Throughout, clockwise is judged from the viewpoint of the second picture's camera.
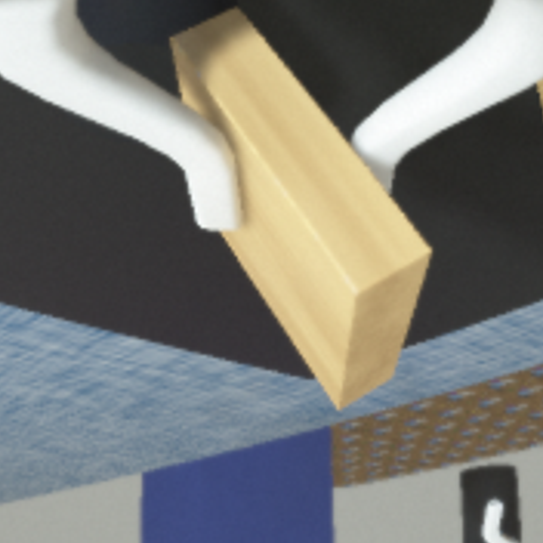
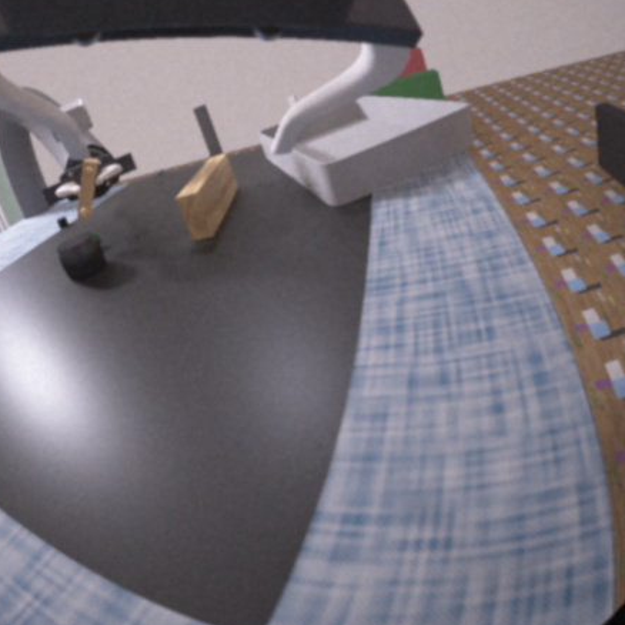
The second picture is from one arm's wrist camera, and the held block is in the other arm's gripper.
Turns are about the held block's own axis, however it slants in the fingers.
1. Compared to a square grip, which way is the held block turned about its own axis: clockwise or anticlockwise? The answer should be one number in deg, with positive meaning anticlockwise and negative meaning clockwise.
-30

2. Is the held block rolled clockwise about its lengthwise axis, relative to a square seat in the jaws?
Yes
